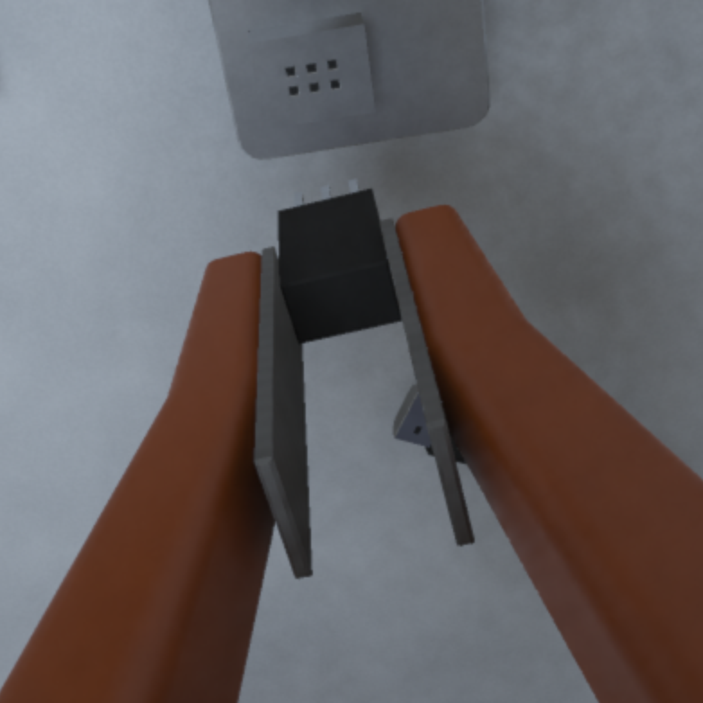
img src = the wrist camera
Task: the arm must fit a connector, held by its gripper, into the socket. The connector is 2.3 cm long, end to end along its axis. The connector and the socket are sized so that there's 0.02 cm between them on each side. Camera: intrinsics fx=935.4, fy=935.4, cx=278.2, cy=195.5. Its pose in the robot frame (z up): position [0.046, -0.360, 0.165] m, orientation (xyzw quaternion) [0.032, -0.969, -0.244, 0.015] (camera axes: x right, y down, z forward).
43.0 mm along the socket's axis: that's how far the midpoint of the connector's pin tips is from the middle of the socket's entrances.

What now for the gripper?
Turn the connector 6 degrees clockwise, as seen from its rear end. Then push it straight in.
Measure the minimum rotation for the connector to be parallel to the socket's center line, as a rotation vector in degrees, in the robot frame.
[0, 0, 0]
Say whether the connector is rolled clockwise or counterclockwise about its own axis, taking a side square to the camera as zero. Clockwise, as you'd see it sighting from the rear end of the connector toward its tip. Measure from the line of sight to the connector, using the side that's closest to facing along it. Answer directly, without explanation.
Counterclockwise
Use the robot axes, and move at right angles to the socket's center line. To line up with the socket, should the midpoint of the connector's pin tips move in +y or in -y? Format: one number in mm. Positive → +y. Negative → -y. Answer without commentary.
0.1
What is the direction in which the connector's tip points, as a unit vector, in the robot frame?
[0.00, 0.00, -1.00]
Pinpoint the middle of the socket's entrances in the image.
[313, 78]
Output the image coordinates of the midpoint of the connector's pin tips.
[329, 201]
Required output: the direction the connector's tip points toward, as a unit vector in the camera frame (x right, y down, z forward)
[-0.01, -0.47, 0.88]
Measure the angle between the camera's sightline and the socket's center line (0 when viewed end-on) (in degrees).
21
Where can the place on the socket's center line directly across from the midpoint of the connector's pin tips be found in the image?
[328, 202]
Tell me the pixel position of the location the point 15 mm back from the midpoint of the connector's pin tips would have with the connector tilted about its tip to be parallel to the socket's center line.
[337, 265]
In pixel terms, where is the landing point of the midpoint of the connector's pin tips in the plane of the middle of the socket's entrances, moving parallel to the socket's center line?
[313, 77]
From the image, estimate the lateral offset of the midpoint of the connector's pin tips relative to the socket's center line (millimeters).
0.1
